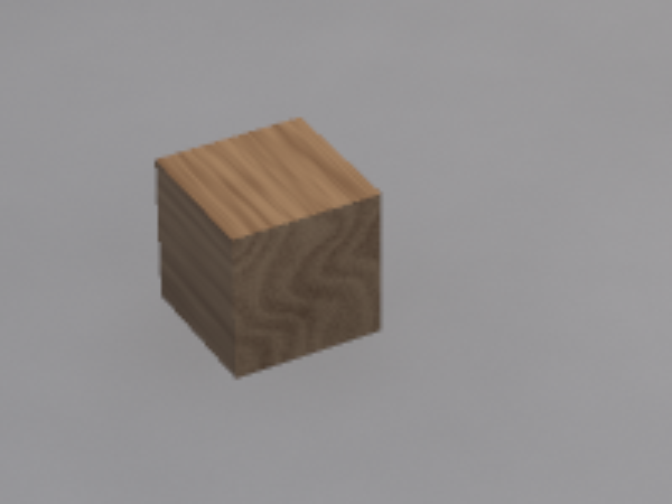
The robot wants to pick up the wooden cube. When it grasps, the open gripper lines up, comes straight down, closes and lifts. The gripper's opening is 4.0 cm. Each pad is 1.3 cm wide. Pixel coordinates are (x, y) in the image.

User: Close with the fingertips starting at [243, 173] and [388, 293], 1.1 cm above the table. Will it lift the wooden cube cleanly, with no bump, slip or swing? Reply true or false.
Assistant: true
